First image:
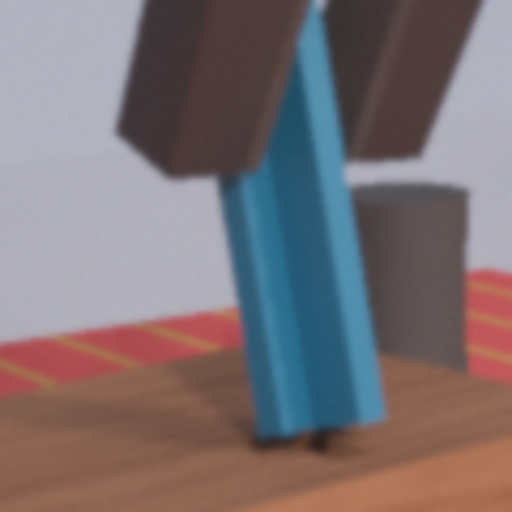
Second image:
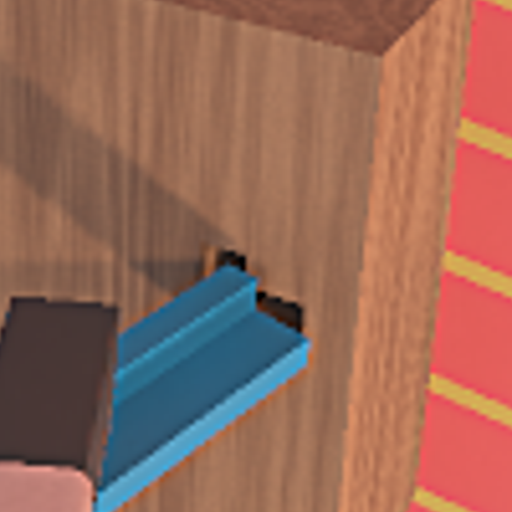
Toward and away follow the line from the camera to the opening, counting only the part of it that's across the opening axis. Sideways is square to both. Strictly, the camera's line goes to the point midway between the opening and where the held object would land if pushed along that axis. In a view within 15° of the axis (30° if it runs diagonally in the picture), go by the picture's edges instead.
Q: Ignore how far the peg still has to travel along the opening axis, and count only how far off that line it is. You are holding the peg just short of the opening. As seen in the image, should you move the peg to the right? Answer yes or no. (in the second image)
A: No
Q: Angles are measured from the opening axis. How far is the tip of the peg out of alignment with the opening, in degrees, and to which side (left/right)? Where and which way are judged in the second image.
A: 12 degrees, right
